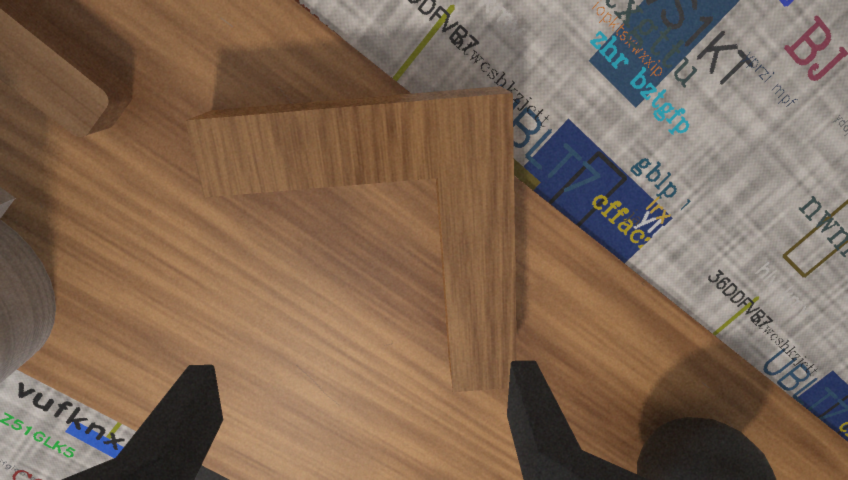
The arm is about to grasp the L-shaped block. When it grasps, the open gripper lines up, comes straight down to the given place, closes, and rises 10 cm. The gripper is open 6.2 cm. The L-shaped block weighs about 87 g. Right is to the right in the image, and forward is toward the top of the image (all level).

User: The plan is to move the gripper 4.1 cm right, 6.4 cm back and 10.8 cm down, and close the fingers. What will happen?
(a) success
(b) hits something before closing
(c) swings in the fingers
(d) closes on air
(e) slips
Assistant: a

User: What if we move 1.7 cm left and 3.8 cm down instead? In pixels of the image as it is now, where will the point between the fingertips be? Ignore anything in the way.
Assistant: (314, 307)

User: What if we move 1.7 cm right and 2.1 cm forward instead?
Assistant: (445, 304)

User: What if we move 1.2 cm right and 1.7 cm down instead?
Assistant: (419, 346)

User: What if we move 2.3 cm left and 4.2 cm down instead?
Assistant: (296, 301)

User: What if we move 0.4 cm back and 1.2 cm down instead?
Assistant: (369, 373)

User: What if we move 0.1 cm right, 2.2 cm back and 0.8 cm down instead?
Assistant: (376, 445)

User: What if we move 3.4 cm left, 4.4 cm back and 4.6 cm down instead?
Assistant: (276, 413)

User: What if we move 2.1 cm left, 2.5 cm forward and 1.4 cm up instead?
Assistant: (229, 326)
